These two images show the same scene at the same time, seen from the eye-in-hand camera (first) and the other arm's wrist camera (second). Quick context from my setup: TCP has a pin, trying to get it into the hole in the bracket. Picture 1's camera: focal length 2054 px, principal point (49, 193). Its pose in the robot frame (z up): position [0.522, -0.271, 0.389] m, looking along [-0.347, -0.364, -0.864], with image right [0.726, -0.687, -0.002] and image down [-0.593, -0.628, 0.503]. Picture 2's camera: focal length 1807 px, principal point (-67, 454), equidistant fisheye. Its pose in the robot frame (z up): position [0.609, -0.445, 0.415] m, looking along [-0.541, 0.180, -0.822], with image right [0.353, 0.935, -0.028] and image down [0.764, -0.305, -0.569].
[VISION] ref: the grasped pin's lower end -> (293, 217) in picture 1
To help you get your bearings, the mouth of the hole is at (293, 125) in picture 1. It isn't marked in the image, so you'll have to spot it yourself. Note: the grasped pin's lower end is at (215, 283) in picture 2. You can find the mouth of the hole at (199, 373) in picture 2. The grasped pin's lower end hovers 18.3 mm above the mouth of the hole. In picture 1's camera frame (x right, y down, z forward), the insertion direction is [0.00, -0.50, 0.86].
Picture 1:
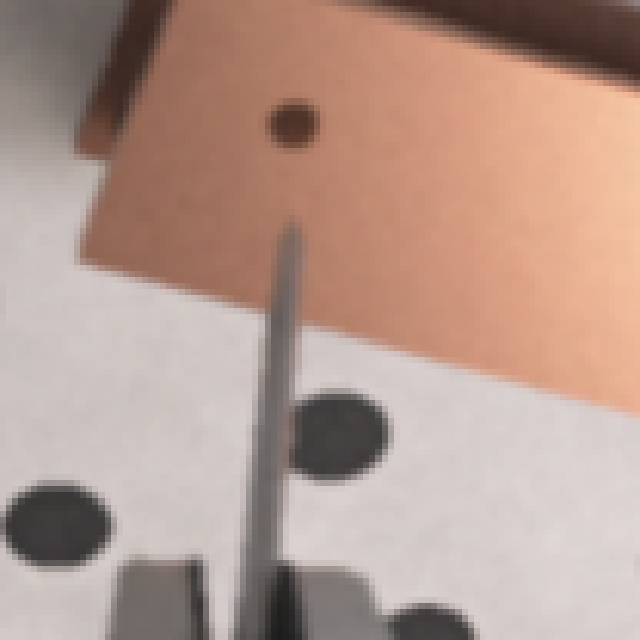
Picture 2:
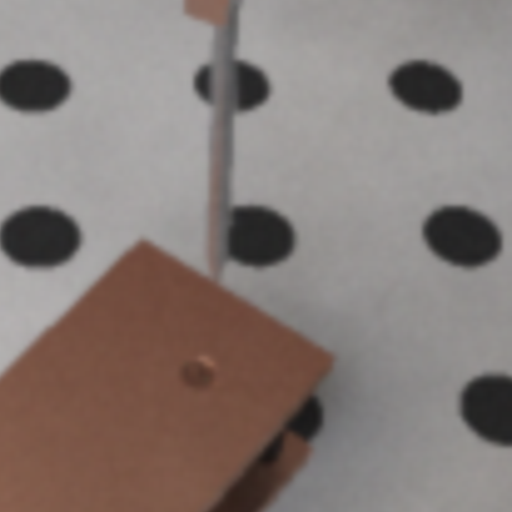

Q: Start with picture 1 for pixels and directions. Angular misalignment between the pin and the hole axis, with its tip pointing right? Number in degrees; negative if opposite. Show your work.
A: Tip at (293, 217)
50 mm back along its center line: (254, 623)
If it were straight, that would be at (363, 574)
The difference has a component of 118.0 px left
At about 13.8 px/mm, that's 118.0 / 13.8 = 8.6 mm
Its back end leans asin(8.6 / 50) = 10° that way, so its tip points right
Final answer: 10

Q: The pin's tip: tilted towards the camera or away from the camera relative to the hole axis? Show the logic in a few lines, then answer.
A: If it were straight, the pin would be seen about 32° from end-on
It's seen about 37° from end-on
Its back end leans 37 - 32 = 5° away from the camera, so its tip points towards the camera
Final answer: towards
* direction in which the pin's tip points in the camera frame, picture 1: [0.15, -0.59, 0.79]
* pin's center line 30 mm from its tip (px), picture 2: (222, 101)
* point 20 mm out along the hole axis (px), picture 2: (212, 284)
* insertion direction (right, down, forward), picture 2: [0.03, 0.57, 0.82]
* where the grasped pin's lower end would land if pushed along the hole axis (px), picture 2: (203, 364)
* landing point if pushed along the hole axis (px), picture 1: (274, 124)
